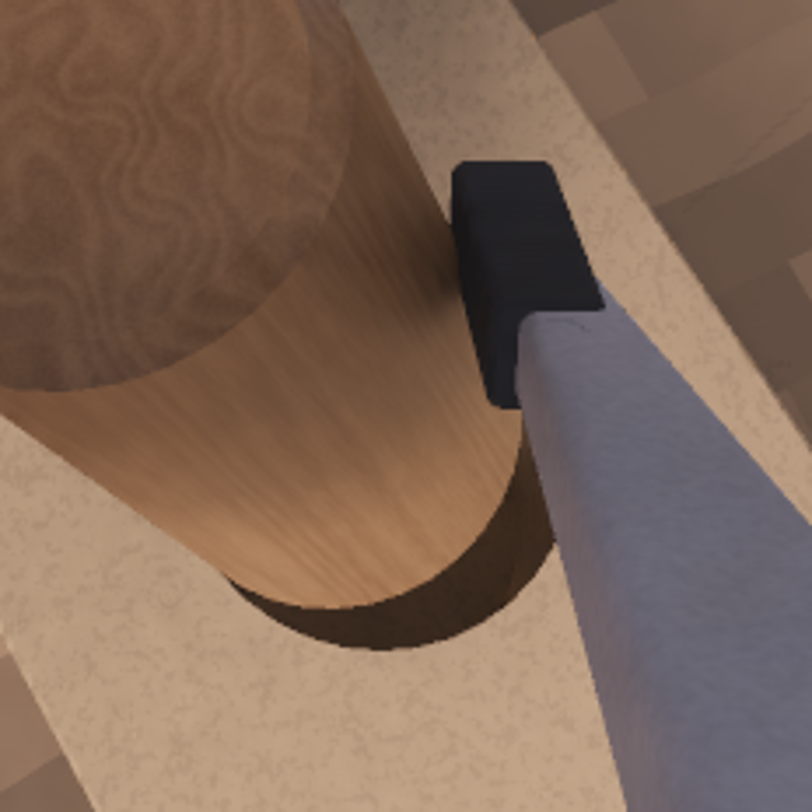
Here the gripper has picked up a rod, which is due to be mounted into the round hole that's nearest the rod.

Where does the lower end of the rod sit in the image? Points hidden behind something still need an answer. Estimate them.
(336, 421)
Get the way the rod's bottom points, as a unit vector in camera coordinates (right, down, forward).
[0.24, 0.37, 0.90]
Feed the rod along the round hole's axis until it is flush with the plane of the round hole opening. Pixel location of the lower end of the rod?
(329, 448)
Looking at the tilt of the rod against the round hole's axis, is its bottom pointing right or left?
Right
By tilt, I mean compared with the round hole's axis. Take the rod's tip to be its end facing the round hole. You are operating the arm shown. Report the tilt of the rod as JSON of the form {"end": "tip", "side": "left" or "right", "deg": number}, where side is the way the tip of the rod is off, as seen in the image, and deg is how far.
{"end": "tip", "side": "right", "deg": 14}
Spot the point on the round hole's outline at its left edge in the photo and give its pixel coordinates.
(176, 446)
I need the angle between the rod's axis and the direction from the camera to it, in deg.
17°
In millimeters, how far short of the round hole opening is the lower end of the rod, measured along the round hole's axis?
Unclear when looking along the axis: about 0 to 19 mm. A side view would settle it.
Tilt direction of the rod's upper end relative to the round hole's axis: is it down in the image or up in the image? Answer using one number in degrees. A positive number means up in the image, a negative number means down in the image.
1
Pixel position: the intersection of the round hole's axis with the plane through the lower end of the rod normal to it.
(385, 420)
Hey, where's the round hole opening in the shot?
(375, 447)
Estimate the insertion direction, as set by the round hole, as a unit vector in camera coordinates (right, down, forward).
[0.00, 0.36, 0.93]
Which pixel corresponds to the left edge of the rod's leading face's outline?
(178, 430)
